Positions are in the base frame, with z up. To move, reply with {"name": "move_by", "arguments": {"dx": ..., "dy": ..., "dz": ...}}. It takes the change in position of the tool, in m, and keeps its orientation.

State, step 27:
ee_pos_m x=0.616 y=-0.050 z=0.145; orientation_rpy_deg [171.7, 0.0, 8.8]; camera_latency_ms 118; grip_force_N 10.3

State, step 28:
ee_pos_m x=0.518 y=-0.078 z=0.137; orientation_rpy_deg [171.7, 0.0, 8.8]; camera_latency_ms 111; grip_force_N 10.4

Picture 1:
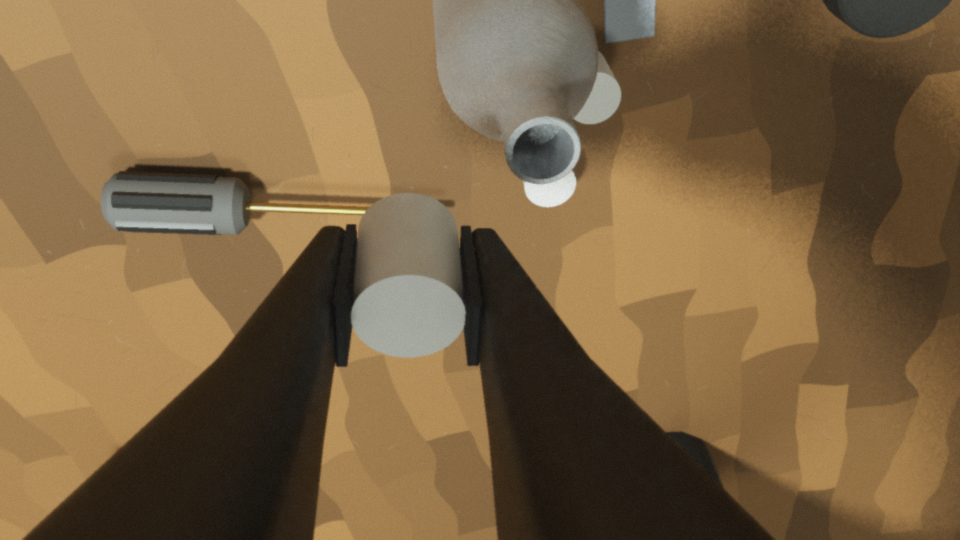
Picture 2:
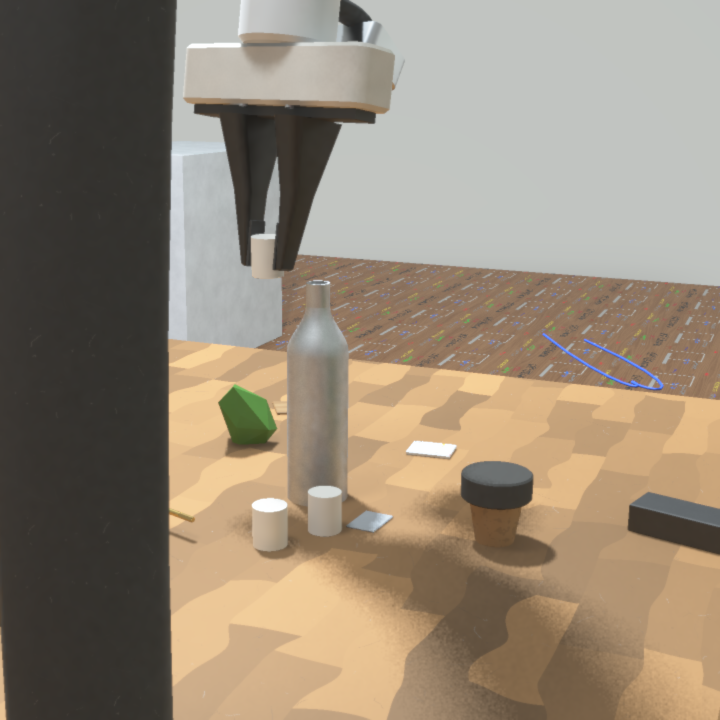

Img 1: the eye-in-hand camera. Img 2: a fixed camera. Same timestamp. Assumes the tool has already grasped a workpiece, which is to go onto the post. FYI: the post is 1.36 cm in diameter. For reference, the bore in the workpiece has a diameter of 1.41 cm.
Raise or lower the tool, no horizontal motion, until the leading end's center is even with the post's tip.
{"name": "move_by", "arguments": {"dx": 0.000, "dy": 0.000, "dz": -0.003}}
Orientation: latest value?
[171.7, 0.0, 8.8]
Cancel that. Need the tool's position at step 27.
x=0.616 y=-0.050 z=0.145
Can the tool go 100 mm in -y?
{"name": "move_by", "arguments": {"dx": 0.000, "dy": -0.100, "dz": 0.000}}
